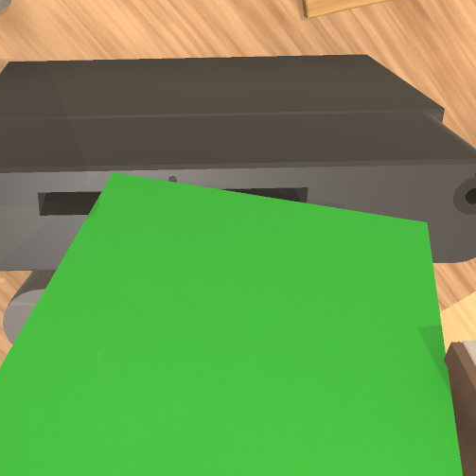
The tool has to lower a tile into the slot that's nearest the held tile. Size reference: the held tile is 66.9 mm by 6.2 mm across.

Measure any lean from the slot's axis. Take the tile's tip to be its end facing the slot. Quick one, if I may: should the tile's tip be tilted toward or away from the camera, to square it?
Away

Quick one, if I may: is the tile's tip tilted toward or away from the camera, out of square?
Toward

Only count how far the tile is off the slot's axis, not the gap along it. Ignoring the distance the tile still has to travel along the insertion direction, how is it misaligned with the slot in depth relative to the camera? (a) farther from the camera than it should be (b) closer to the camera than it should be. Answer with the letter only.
b

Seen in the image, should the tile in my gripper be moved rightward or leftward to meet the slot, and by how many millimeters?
Leftward, 19 mm

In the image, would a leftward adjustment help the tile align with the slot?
Yes

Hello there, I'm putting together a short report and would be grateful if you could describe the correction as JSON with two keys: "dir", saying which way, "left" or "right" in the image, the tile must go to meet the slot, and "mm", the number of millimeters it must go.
{"dir": "left", "mm": 19}

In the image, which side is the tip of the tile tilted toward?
Right

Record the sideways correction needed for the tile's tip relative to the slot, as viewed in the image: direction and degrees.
Left, 19°

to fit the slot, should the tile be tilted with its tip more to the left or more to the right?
left
